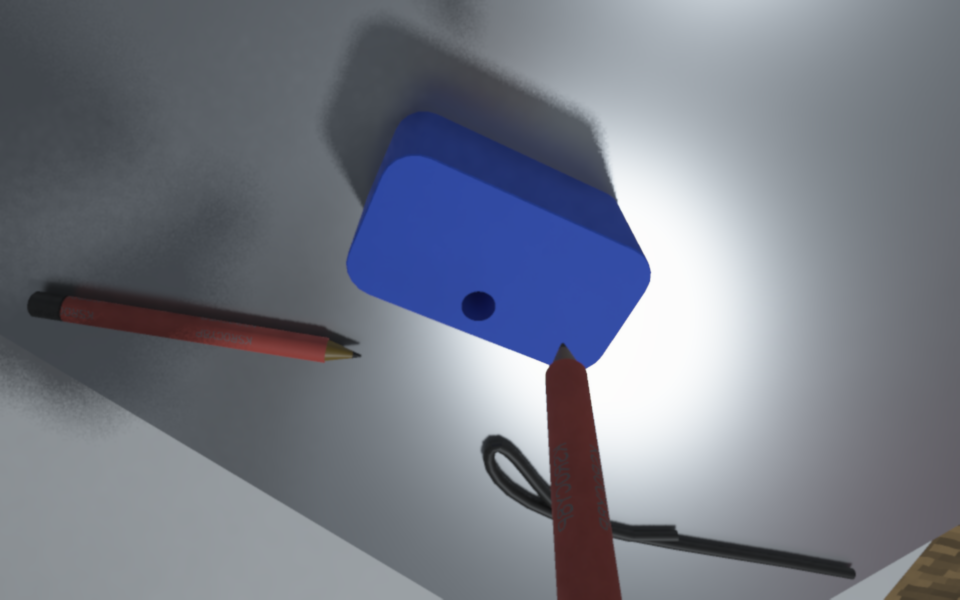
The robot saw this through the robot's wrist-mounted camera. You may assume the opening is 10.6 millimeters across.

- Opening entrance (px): (478, 306)
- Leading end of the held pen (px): (562, 344)
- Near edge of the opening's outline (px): (476, 291)
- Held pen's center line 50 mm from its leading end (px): (578, 494)
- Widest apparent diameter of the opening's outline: 34 px
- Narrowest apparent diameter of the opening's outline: 30 px
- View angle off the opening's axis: 30 degrees
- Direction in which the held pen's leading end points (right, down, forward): [0.05, -0.48, 0.87]
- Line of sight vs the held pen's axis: 33 degrees
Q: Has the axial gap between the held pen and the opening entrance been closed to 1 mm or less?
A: No
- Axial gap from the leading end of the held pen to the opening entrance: 44.4 mm
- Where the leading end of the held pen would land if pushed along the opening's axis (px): (544, 263)
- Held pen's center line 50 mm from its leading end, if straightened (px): (596, 495)
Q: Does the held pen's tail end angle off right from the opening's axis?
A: No
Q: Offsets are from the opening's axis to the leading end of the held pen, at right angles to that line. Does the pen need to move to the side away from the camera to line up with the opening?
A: Yes
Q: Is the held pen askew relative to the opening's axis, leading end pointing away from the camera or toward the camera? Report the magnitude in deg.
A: Away, 1 degree
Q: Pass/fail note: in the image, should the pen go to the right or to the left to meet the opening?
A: To the left
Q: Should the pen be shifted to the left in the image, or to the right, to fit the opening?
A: It should be shifted to the left.
